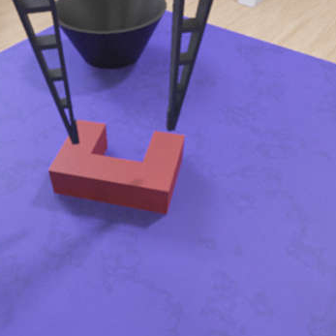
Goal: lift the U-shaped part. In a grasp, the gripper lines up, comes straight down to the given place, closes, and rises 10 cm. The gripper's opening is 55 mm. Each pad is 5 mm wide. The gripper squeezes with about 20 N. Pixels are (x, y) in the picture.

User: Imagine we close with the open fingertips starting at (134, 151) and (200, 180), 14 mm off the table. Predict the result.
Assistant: It's held firmly, and lifts cleanly.
